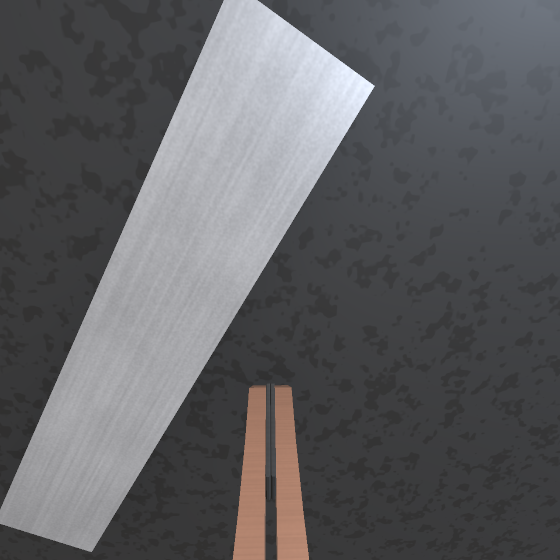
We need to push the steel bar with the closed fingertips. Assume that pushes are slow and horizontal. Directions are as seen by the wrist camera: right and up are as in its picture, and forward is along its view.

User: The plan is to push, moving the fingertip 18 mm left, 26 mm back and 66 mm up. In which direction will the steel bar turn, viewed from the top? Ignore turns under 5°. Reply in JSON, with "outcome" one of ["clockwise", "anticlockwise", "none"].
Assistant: {"outcome": "anticlockwise"}

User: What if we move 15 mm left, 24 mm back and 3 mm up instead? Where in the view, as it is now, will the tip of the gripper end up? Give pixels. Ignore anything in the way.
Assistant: [209, 417]
